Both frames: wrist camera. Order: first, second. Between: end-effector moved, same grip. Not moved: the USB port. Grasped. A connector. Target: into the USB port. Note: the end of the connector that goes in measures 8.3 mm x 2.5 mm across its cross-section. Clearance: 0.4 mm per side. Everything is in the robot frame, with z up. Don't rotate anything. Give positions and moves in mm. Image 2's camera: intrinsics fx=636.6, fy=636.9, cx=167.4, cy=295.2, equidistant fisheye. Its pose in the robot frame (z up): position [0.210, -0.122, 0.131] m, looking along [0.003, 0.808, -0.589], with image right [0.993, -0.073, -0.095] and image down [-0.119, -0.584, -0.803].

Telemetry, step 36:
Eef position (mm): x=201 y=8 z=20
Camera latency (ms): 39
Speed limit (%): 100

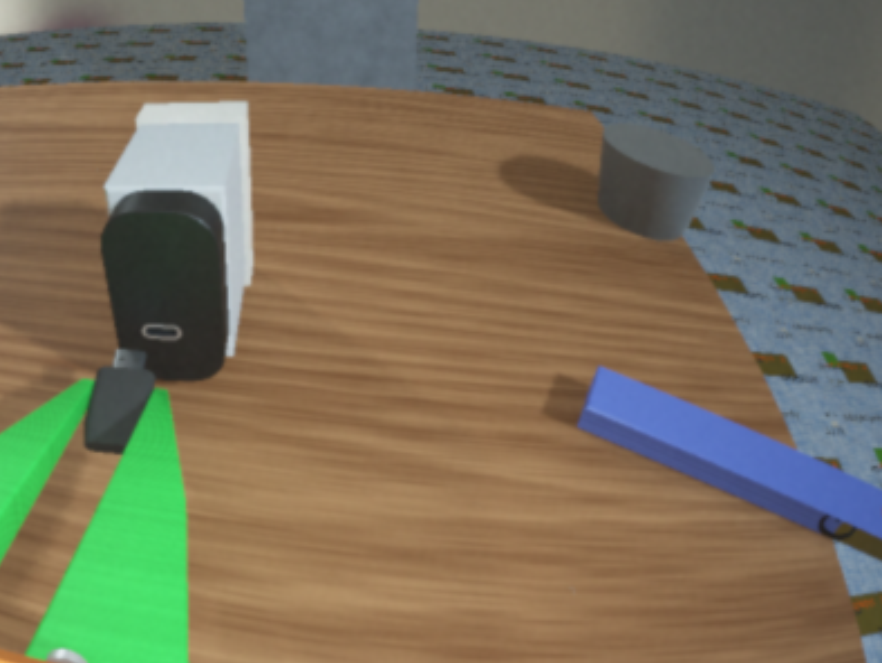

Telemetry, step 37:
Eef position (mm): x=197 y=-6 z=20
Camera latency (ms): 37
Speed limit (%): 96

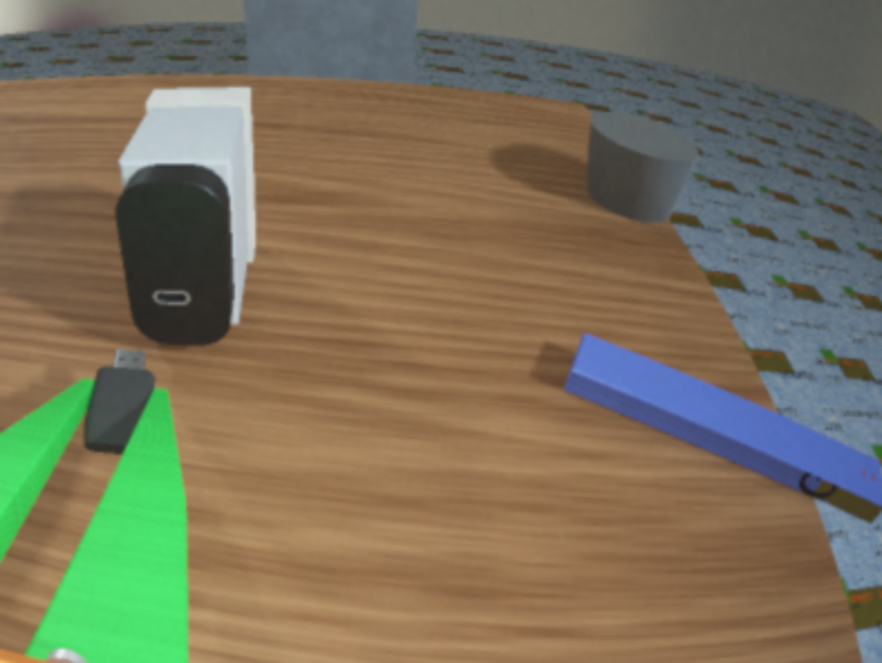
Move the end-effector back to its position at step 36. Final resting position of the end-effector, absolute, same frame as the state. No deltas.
x=201 y=8 z=20
